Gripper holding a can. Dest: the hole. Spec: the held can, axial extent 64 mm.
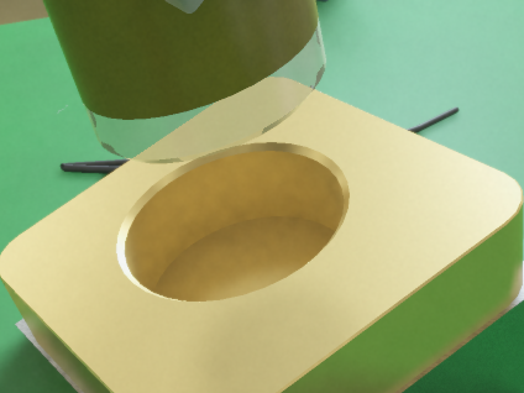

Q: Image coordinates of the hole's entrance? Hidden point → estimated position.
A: (228, 216)
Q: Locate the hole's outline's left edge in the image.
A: (122, 252)
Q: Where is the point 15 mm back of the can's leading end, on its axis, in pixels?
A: (186, 22)
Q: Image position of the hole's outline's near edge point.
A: (249, 288)
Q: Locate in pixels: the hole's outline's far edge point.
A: (211, 156)
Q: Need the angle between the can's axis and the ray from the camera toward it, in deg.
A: 65.7 degrees
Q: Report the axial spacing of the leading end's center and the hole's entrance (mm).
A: 33.4 mm
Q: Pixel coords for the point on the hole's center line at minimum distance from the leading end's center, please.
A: (187, 80)
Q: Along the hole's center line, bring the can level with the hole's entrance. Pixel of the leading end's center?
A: (249, 241)
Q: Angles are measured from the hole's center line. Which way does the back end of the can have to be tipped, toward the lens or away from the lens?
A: Toward the lens
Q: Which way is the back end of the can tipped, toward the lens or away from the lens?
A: Away from the lens
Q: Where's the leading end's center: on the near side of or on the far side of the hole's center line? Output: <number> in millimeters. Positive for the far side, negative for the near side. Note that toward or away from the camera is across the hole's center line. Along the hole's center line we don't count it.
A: -10.6
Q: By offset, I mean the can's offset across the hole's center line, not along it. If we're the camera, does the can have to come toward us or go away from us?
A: away from us
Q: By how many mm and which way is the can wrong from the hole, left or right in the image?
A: 2.8 mm right
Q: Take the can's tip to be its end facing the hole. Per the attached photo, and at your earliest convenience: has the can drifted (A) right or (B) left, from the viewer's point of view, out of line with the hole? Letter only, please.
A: A
